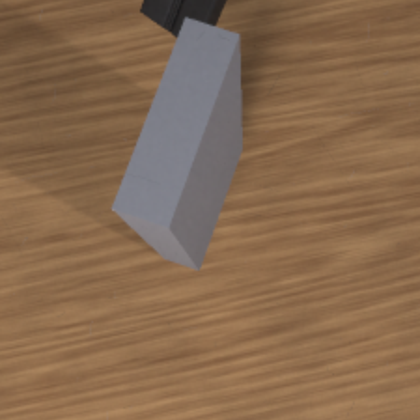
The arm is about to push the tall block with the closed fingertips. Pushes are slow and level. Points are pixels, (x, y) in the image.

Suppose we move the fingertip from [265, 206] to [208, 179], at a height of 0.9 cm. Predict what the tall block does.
It slides, and turns counterclockwise by about 40° (seen from above).

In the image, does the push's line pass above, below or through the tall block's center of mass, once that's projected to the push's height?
Above it

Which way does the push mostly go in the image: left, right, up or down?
left
